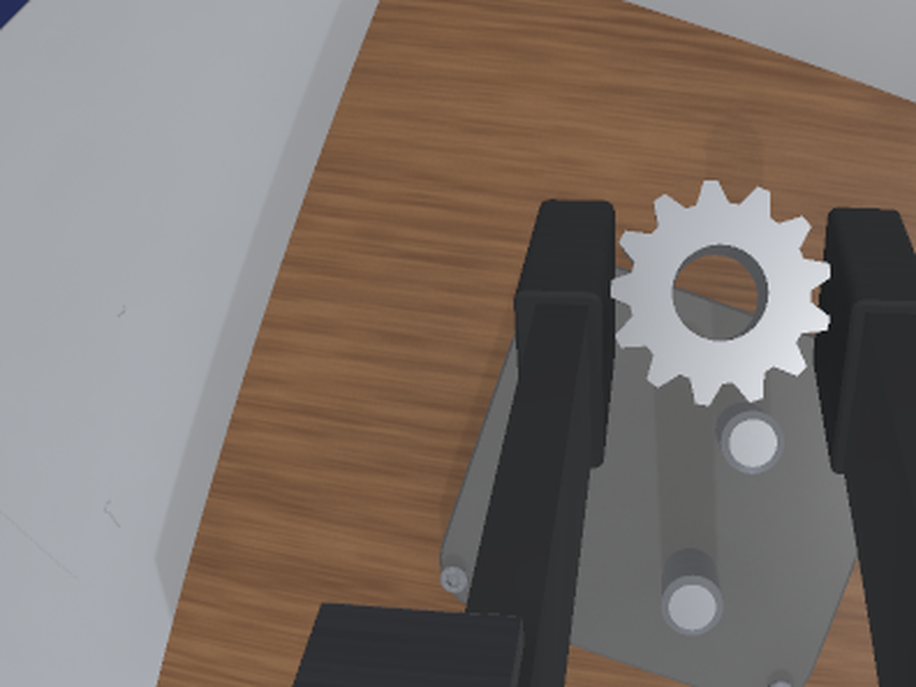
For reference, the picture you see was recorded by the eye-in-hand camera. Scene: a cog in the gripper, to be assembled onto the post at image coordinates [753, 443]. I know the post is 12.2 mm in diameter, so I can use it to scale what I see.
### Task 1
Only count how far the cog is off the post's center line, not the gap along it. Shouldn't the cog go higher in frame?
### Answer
No
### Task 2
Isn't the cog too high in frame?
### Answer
Yes
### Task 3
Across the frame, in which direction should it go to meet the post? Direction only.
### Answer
right
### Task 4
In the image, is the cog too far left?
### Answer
Yes
